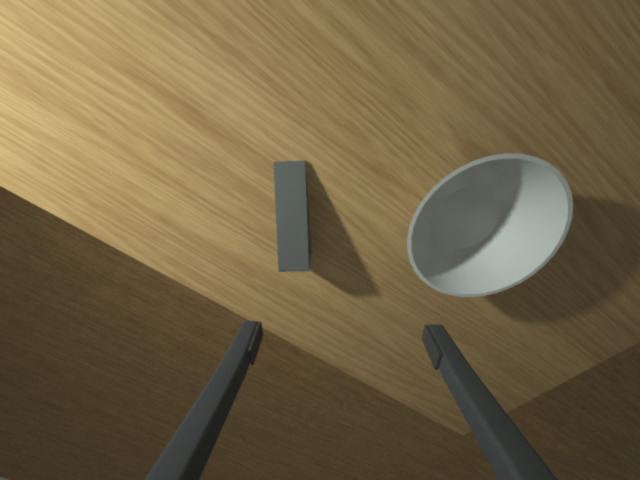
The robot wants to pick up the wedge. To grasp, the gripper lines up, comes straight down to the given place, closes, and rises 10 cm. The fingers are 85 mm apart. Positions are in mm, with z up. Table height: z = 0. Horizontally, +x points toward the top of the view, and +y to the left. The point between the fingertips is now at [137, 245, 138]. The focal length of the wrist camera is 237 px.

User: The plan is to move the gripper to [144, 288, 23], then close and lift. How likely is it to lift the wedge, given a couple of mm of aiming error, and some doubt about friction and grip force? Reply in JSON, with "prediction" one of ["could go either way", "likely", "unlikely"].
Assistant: {"prediction": "likely"}
